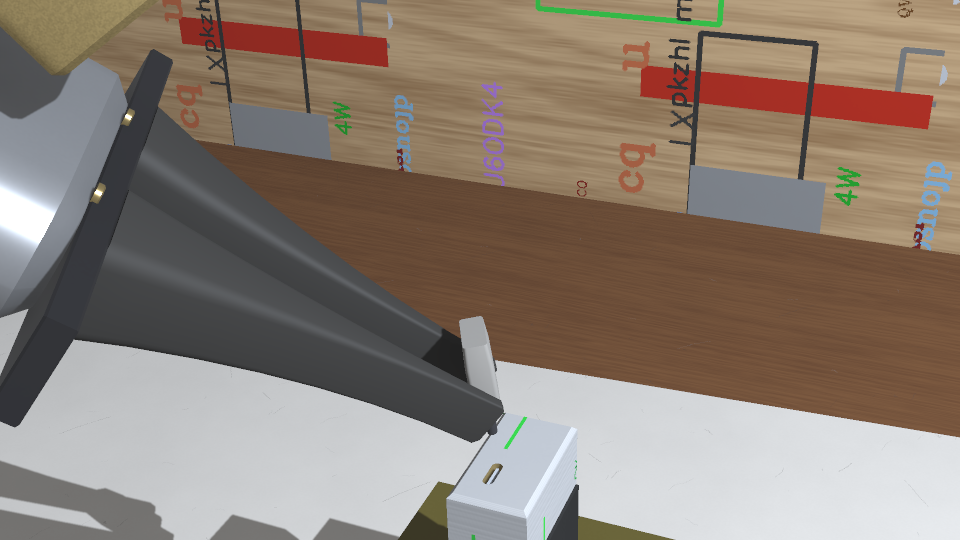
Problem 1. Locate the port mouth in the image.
(492, 473)

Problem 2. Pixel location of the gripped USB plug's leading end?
(491, 424)

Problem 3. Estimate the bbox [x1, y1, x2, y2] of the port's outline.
[482, 463, 502, 484]

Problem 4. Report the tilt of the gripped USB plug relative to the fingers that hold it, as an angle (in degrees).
45 degrees

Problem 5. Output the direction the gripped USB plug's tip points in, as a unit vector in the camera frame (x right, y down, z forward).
[0.16, 0.83, 0.54]

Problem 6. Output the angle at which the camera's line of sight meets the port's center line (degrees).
52 degrees

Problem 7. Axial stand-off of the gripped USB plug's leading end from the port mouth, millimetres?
15.1 mm

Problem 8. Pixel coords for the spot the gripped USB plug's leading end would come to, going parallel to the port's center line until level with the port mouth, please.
(492, 474)

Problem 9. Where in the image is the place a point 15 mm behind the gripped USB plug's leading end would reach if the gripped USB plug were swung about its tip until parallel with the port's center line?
(490, 372)

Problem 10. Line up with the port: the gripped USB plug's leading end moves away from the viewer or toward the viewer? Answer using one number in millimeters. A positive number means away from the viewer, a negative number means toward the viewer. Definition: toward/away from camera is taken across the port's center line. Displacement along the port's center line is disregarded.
0.1

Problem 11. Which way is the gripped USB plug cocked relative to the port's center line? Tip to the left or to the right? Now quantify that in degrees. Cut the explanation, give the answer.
right, 8 degrees

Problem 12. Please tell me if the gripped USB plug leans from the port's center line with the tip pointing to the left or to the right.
right

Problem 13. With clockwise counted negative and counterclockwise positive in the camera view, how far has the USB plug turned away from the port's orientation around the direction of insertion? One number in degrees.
+27°

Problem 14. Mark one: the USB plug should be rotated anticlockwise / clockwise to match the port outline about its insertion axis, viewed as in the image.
clockwise

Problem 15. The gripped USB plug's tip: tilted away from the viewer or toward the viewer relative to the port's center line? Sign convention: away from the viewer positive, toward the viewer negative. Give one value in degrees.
5
